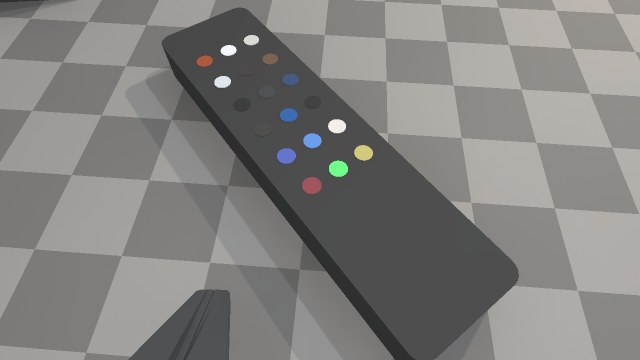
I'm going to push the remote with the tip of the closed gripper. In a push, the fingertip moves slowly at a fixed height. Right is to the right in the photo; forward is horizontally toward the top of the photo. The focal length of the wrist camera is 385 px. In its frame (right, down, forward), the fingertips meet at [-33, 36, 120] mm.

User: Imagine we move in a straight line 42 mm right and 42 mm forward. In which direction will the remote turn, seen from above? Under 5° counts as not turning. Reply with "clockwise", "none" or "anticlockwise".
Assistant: anticlockwise
